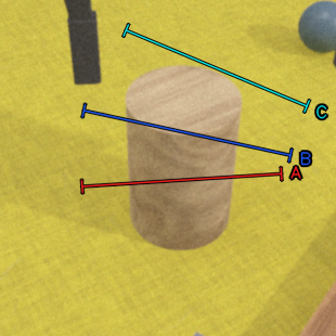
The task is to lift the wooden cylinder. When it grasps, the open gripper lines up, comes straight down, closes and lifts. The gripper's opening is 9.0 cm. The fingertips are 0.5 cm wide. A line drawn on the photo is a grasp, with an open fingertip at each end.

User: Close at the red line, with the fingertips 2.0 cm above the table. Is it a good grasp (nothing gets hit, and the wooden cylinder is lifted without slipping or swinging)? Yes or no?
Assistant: Yes
